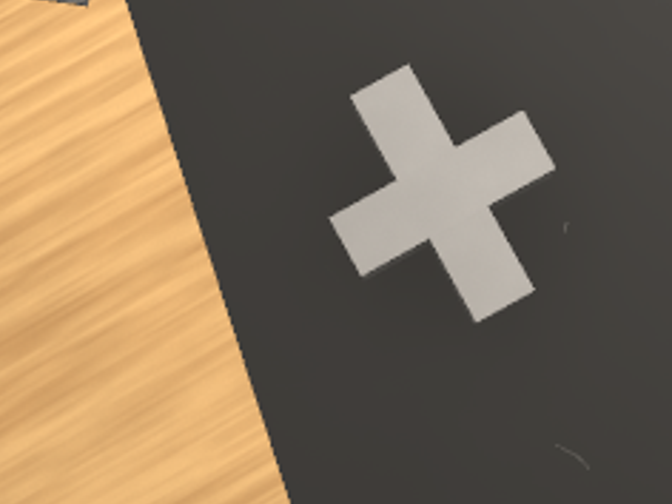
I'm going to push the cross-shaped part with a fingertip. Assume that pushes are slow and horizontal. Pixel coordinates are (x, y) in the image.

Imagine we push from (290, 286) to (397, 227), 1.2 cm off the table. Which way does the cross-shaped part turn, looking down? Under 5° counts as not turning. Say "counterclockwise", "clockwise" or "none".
none
